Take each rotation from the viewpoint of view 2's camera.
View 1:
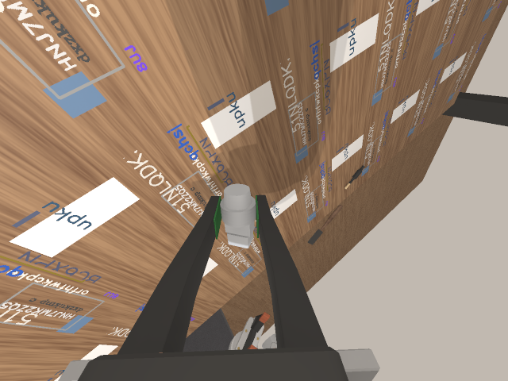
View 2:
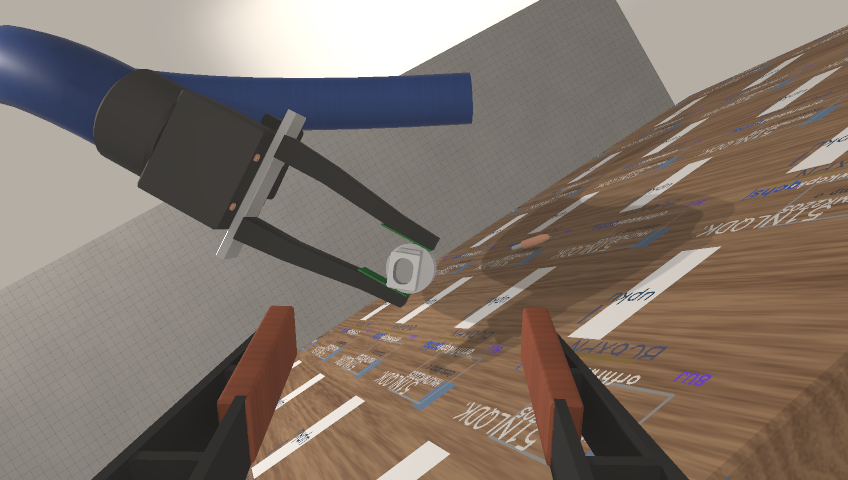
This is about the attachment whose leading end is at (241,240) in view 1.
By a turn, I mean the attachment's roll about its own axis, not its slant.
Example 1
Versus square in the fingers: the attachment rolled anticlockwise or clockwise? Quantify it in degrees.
19° anticlockwise

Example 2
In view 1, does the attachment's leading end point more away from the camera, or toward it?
away

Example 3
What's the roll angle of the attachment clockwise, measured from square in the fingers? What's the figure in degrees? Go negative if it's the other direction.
-19
